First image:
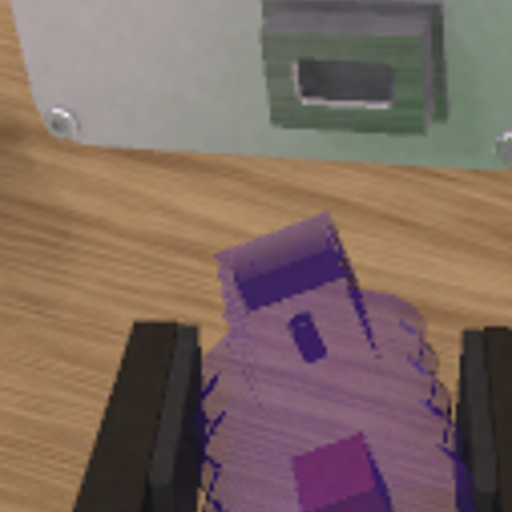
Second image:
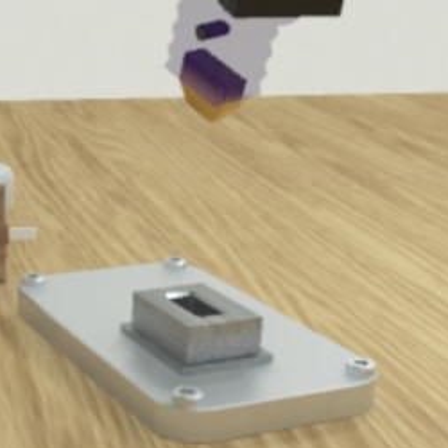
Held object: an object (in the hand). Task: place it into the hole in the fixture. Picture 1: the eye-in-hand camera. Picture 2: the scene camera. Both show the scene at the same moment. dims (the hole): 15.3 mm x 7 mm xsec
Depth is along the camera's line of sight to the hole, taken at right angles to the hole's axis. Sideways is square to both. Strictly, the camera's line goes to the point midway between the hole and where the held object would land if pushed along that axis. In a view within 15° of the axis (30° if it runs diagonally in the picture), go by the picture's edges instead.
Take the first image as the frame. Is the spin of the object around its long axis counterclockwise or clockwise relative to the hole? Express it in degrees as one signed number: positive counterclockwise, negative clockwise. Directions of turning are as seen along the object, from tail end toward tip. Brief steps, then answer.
Across its tip, its midline runs from [253, 246] to [308, 226]
Matched to the hole, that would run from [251, 241] to [309, 231]
So it's rolled about 14° counterclockwise
Answer: 14
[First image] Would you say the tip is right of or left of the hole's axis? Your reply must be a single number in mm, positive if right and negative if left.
1.9
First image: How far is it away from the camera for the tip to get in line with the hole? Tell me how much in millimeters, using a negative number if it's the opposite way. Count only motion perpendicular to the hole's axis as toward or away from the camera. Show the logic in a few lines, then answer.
The first image: tip at [280, 236], hole at [343, 83]
The second image: tip at [204, 111], hole at [195, 303]
Let g be the gap along the axis, d the offset away from the first image's camera, and s the offset to the right in the first image
s ≈ 1.9 mm
In the first image it looks 22.2 mm out along the axis: 0.53 g + 0.85 d - 0.01 s = 22.2
In the second image it looks 38.3 mm out along the axis: 0.95 g - 0.01 d - 0.31 s = 38.3
Solving: g = 40.9 mm, d = 0.6 mm
Answer: -0.6
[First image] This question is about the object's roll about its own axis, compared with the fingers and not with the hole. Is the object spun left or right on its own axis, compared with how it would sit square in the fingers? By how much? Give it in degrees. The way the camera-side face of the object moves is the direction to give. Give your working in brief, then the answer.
Across its tip, its midline runs from [253, 246] to [308, 226]
Square in the fingers, that would run from [251, 239] to [309, 234]
So it's rolled about 19° left
Answer: 19° left
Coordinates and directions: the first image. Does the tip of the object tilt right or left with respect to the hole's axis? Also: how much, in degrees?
21° left
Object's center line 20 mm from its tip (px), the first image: [301, 330]
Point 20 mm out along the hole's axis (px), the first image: [310, 147]
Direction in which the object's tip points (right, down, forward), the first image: [-0.19, -0.55, 0.81]
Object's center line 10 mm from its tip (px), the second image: [215, 66]
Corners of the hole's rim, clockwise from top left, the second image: [165, 295], [192, 291], [227, 312], [199, 316]
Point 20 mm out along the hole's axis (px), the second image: [201, 212]
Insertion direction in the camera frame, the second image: [-0.01, 0.91, 0.42]
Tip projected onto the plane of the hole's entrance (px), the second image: [193, 306]
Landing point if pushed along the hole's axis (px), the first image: [352, 91]
